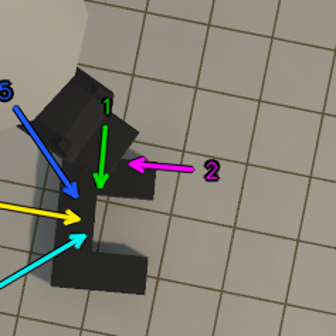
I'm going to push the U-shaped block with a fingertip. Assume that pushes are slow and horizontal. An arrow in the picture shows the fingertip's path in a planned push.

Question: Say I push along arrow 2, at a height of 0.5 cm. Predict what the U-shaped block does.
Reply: It slides, and turns counterclockwise by about 15° (seen from above).
